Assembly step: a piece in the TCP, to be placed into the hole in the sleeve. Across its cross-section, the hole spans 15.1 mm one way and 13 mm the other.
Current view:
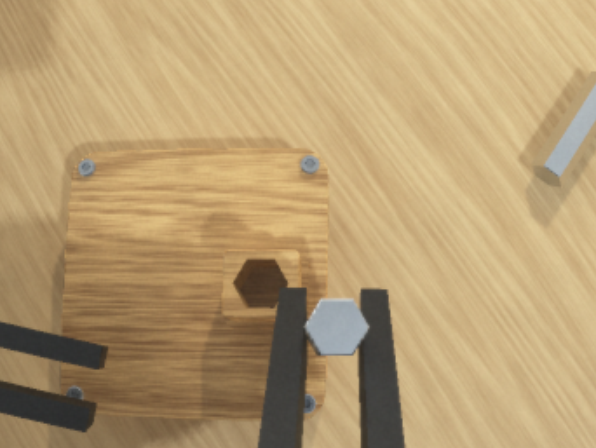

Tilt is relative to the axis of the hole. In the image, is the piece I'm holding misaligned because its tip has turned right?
No
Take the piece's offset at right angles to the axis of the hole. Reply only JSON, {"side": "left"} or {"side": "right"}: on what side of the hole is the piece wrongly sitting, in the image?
{"side": "right"}
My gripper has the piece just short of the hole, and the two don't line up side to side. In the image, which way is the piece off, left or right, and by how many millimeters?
Right, 18 mm
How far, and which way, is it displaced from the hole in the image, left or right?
18 mm right
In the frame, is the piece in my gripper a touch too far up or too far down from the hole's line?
down
